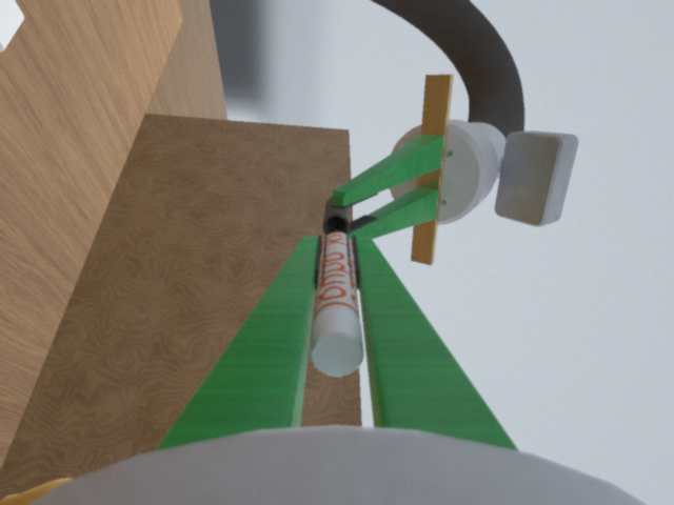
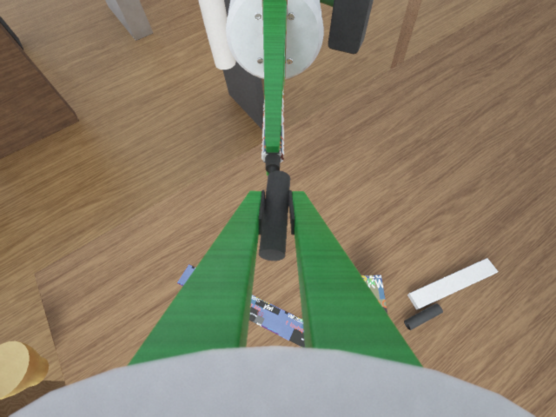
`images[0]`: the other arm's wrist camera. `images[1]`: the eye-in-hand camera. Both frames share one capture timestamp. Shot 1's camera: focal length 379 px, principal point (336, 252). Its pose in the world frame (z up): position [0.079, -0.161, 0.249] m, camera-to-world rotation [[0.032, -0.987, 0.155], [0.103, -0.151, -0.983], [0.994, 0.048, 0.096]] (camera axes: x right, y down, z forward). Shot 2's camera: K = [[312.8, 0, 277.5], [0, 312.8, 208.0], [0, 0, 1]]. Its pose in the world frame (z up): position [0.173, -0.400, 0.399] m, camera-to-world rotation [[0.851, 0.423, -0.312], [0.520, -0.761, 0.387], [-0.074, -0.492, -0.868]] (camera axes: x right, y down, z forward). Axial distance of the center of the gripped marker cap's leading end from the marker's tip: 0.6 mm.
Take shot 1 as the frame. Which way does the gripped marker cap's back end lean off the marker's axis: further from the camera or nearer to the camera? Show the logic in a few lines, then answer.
Leading end at (336, 227)
30 mm back along its center line: (336, 212)
If it were straight, that would be at (336, 208)
The difference has a component of 4.0 px further from the camera
At about 1.89 px/mm, that's 4.0 / 1.89 = 2.1 mm
Its back end leans asin(2.1 / 30) = 4° that way, so its leading end points nearer to the camera
Answer: Further
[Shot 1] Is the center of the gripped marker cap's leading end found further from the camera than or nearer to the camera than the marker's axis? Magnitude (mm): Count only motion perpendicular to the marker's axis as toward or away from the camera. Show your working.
Shot 1: leading end at (336, 227), marker at (336, 235)
Shot 2: leading end at (279, 177), marker at (272, 176)
Let g be the gap along the axis, d the offset away from shot 1's camera, and s the offset to the right in shot 1
s ≈ -0.4 mm
In shot 1 it looks 3.4 mm out along the axis: 0.34 g - 0.94 d = 3.4
In shot 2 it looks 0.6 mm out along the axis: 0.77 g + 0.01 d - 0.64 s = 0.6
Solving: g = 0.5 mm, d = -3.4 mm
Answer: 3.4 mm nearer
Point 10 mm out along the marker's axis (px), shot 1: (336, 227)
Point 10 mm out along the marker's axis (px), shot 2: (272, 191)
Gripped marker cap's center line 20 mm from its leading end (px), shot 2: (276, 209)
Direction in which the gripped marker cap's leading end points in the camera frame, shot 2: [0.07, -0.83, 0.55]
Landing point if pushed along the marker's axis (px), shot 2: (279, 176)
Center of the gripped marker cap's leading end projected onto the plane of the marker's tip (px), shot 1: (336, 227)
